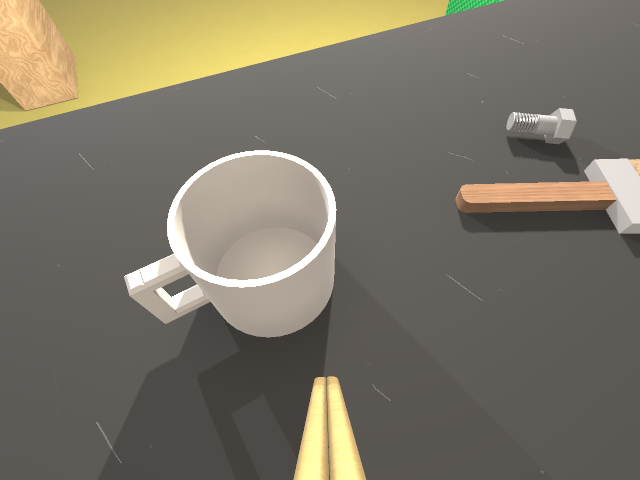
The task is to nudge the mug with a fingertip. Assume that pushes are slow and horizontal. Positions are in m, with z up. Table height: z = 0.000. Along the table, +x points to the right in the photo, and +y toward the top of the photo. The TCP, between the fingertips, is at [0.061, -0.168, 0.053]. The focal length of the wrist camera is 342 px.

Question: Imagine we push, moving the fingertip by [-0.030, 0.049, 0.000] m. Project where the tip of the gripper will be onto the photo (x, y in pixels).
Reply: [268, 279]

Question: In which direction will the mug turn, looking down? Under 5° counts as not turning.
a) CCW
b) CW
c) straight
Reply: c

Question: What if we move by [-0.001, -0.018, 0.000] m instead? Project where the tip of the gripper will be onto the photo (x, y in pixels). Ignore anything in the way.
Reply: [325, 428]

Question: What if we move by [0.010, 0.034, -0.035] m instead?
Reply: [342, 328]

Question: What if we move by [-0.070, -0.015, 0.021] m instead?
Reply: [135, 414]

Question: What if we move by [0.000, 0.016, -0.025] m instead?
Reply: [326, 357]
